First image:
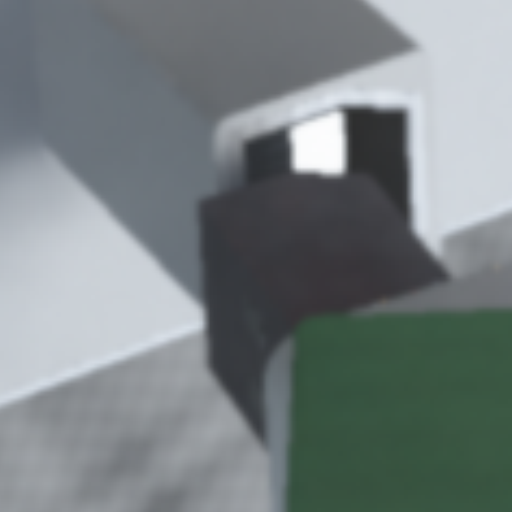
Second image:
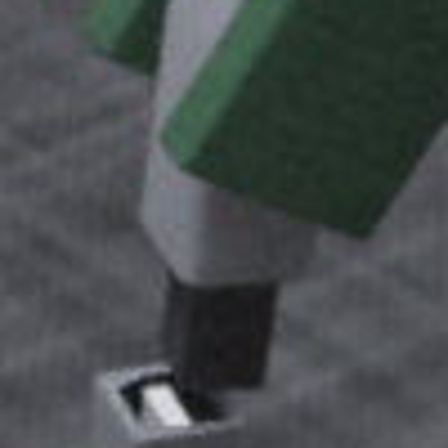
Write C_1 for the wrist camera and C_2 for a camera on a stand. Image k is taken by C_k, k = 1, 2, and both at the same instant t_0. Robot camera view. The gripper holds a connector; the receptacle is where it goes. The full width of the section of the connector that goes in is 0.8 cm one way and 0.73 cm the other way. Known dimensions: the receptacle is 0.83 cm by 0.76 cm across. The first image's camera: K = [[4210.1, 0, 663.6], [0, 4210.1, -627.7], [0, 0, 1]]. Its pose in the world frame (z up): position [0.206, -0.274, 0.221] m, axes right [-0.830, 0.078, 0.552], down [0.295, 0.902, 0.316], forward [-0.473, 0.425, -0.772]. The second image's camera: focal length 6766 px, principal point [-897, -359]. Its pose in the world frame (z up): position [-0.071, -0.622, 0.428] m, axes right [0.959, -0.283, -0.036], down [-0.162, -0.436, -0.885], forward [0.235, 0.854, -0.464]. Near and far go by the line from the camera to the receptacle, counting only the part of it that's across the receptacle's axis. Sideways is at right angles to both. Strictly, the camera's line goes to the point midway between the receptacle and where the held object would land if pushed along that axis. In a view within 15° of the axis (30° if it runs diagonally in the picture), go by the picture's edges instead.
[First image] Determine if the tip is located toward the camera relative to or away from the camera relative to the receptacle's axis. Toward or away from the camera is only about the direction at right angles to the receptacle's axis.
Toward
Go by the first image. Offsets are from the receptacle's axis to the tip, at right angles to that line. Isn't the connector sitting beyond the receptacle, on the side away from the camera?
No
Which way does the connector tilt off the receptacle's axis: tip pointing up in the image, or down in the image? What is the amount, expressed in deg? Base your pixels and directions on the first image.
Up, 5°
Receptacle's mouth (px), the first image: [330, 196]
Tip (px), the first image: [284, 254]
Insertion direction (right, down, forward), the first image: [-0.55, -0.32, 0.77]
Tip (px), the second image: [208, 368]
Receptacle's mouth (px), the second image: [167, 399]
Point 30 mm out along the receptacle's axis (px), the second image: [181, 106]
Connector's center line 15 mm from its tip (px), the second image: [229, 219]
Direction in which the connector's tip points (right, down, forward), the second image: [-0.05, 0.90, 0.42]
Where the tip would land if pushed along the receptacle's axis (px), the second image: [207, 394]
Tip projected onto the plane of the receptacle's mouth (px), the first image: [252, 223]
